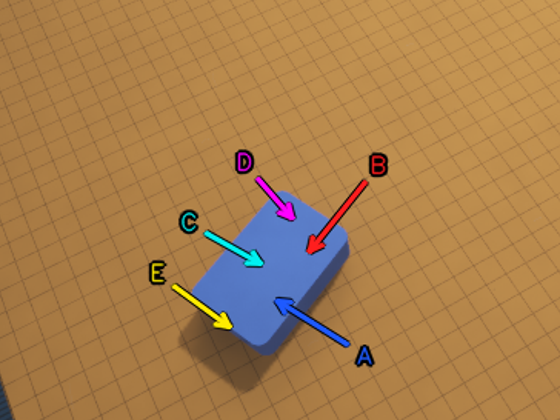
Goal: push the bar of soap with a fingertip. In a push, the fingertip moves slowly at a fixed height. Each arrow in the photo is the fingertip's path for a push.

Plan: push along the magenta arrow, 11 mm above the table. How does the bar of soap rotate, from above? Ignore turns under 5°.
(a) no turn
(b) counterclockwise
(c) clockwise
c
